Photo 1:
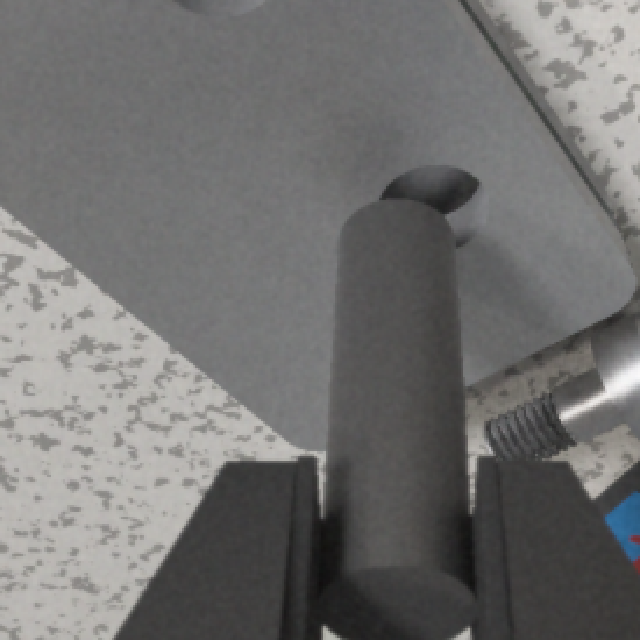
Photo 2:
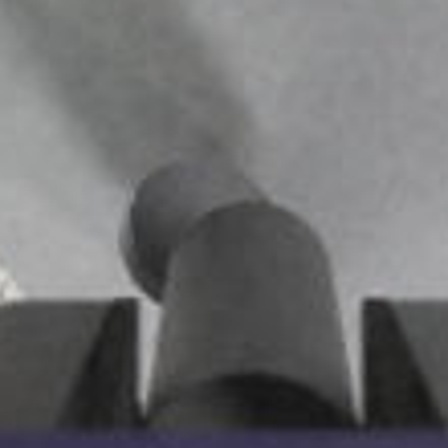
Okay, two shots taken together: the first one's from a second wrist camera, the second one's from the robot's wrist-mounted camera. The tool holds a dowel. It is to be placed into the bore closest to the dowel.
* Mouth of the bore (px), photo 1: [433, 211]
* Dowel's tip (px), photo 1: [396, 245]
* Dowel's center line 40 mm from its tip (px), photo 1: [396, 542]
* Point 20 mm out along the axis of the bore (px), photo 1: [451, 328]
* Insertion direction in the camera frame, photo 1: [-0.07, -0.70, 0.71]
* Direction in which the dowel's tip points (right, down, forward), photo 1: [0.00, -0.70, 0.71]
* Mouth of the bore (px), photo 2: [199, 239]
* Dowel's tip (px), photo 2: [250, 282]
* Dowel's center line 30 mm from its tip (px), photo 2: [250, 395]
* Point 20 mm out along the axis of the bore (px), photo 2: [172, 298]
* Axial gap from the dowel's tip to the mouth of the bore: 8.0 mm
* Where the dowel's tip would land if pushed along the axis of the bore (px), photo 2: [257, 259]
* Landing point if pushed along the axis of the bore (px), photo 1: [391, 201]
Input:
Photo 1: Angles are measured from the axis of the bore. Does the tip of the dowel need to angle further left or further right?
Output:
Further left
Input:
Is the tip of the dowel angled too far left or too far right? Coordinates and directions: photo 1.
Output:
Too far right
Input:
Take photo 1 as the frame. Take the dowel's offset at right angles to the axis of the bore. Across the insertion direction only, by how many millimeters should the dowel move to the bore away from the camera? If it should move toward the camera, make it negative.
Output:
+2.3 mm
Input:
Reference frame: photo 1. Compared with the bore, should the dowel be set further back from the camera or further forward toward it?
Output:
Further back
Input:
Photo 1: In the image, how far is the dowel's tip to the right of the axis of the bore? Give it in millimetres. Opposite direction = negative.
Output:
-4.7
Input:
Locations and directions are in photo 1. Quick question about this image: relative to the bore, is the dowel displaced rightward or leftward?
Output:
It's displaced leftward.
